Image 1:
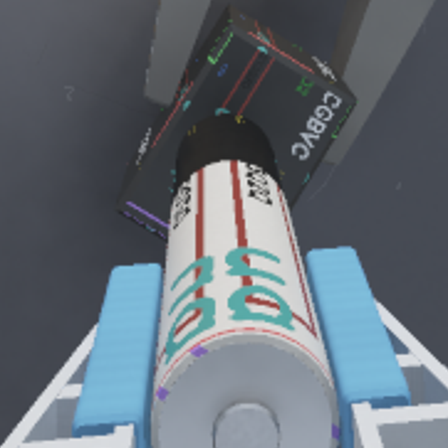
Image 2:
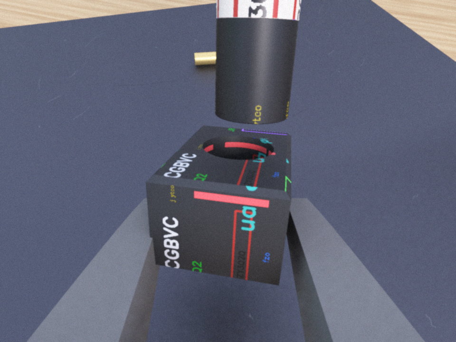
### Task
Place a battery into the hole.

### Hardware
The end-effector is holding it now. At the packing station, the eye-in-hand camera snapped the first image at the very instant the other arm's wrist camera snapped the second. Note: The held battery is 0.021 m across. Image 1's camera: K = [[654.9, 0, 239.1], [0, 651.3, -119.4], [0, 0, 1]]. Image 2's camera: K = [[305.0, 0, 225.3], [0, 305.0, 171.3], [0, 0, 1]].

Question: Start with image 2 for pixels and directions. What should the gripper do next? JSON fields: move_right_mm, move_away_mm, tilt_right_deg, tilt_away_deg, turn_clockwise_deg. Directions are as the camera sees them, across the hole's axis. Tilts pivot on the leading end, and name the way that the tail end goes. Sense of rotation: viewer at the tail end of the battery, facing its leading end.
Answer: {"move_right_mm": -3.4, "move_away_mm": 5.6, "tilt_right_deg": 1, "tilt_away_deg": 0, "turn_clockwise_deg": 0}
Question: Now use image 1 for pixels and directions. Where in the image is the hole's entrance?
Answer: [226, 168]
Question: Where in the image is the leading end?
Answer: [225, 161]
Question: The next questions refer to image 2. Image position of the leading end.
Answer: [251, 115]
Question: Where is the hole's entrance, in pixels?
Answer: [238, 146]
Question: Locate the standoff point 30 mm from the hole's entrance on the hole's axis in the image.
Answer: [243, 46]
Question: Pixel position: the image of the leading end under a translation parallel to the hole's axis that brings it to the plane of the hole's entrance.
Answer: [248, 153]
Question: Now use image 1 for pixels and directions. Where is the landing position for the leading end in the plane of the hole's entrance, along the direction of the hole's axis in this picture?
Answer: [223, 140]
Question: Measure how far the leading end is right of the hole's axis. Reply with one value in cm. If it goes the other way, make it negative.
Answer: 0.0
